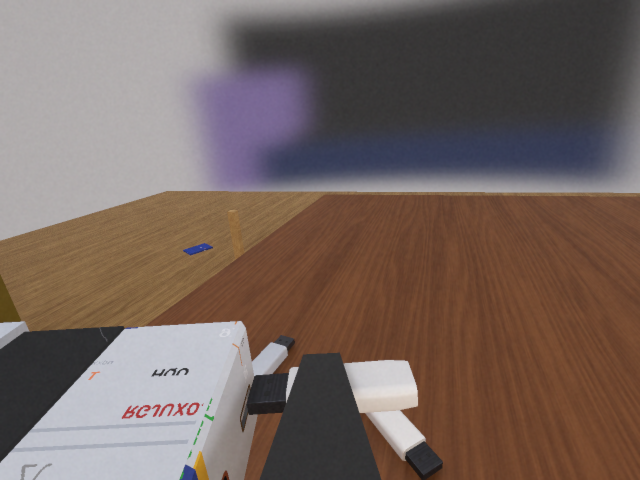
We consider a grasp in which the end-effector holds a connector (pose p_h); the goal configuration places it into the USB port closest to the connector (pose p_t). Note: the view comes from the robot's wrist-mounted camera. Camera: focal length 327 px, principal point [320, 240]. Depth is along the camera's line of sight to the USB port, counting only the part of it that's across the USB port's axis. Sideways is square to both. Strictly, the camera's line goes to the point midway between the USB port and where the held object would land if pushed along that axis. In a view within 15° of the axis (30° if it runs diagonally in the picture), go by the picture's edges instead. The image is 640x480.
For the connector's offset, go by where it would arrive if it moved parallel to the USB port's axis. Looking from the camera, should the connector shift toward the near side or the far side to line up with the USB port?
Far side
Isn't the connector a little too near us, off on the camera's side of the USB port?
Yes
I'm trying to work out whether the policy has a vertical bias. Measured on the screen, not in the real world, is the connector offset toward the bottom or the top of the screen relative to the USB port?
Top
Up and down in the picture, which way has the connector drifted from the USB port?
Up
